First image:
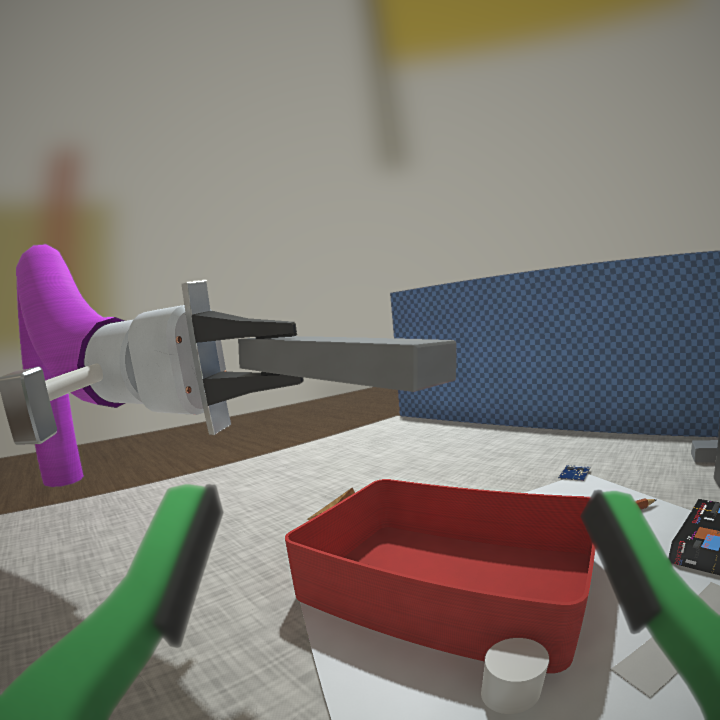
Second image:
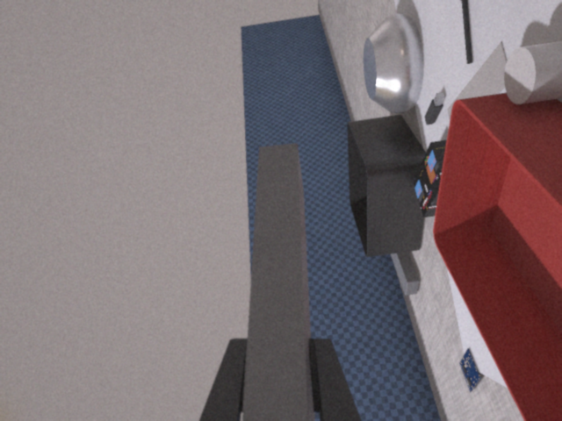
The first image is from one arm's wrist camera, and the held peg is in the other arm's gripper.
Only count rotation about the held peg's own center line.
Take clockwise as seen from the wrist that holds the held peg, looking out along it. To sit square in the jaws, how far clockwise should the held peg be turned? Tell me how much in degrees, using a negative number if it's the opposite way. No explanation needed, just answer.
+7.8
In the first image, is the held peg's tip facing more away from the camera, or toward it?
Toward
